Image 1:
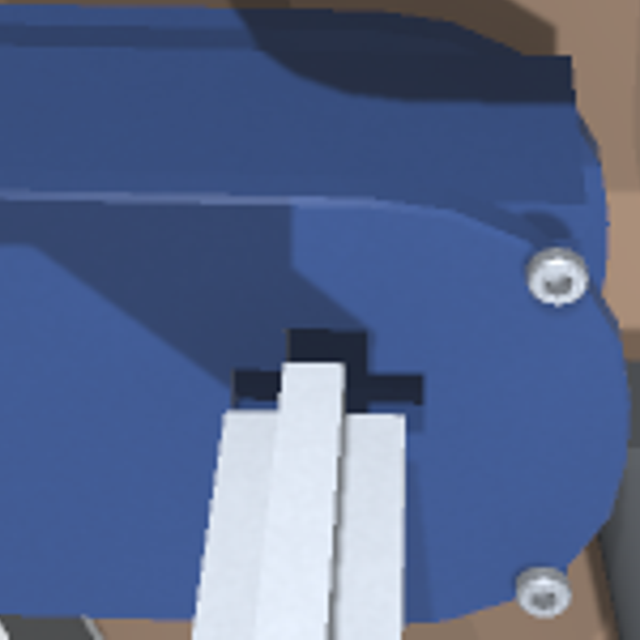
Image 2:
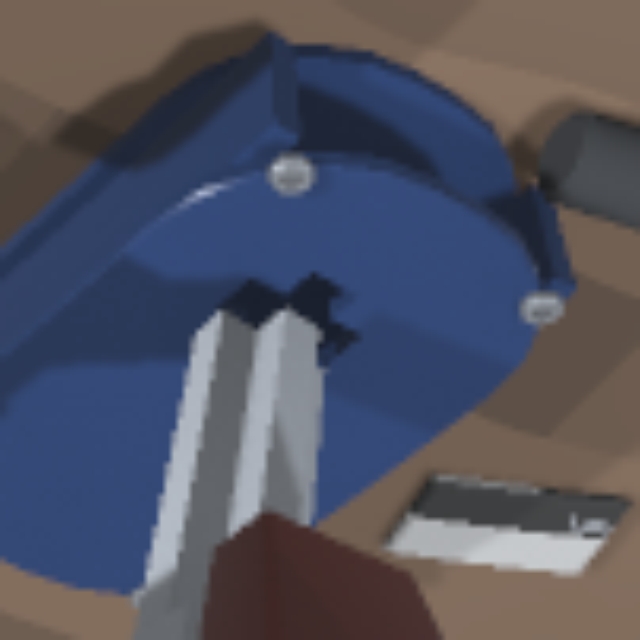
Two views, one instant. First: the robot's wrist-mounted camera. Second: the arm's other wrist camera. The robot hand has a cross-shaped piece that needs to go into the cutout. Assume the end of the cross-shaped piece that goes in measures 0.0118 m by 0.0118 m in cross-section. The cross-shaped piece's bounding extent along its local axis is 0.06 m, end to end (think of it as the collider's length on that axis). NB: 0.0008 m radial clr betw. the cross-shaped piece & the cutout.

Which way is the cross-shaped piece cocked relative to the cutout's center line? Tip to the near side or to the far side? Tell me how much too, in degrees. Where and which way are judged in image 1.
Far side, 7.5 degrees

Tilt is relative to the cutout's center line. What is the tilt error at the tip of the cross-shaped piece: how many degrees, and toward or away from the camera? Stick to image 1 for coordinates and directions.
7.5° away from the camera

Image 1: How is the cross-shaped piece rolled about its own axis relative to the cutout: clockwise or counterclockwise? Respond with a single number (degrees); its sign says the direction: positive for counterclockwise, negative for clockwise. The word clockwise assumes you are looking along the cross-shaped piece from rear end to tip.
0.2

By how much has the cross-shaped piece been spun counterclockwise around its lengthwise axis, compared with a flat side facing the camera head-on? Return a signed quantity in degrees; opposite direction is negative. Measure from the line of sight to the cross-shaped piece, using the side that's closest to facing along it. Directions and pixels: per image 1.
4.7

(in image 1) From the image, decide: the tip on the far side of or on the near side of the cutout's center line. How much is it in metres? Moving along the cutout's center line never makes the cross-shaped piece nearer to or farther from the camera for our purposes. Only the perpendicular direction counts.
Near side, 0.0031 m

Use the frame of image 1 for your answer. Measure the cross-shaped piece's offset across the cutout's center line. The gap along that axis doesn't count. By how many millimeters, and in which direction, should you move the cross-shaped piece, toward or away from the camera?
3.1 mm away from the camera
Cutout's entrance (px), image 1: [327, 401]
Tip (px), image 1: [315, 437]
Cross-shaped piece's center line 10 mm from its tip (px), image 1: [305, 559]
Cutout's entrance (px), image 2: [288, 323]
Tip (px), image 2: [260, 352]
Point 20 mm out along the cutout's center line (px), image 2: [295, 474]
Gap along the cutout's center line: 0.0057 m
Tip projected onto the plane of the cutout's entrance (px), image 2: [259, 311]
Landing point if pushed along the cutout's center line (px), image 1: [320, 367]
